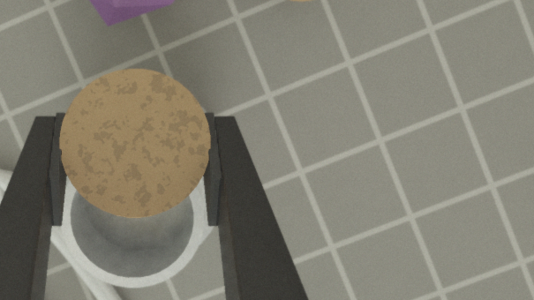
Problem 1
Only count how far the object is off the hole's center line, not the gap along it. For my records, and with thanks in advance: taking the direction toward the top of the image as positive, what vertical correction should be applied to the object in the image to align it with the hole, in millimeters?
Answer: -15.3 mm
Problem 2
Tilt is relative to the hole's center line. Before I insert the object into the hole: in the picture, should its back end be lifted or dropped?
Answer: Dropped
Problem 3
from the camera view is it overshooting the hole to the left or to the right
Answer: to the right
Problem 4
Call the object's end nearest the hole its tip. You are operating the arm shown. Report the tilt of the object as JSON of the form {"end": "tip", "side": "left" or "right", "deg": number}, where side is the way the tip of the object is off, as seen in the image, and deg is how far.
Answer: {"end": "tip", "side": "left", "deg": 4.2}
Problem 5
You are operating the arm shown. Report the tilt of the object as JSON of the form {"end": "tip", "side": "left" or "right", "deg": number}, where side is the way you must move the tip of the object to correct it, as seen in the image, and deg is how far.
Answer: {"end": "tip", "side": "right", "deg": 4.2}
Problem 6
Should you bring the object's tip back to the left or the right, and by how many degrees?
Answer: The right, 4.2°
